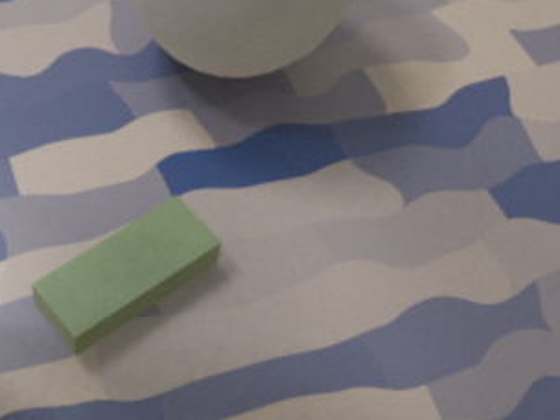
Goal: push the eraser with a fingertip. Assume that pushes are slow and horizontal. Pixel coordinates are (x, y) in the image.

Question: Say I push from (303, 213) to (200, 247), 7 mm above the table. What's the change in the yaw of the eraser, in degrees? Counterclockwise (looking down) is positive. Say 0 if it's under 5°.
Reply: 0
